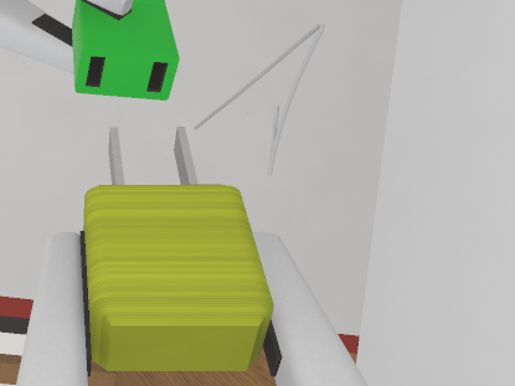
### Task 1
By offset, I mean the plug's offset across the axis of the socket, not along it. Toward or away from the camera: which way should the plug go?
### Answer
Toward the camera

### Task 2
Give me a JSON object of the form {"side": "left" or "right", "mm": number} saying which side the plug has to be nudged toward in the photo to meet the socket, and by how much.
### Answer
{"side": "left", "mm": 2}

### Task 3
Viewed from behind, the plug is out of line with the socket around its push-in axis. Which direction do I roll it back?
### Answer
Clockwise
